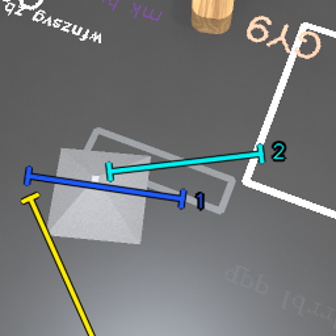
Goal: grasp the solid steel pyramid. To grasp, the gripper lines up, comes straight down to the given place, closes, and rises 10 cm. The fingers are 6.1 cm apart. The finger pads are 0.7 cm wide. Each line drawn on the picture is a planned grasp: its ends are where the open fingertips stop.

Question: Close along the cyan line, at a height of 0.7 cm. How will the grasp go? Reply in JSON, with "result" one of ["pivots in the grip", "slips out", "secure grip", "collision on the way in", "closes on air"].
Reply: {"result": "collision on the way in"}
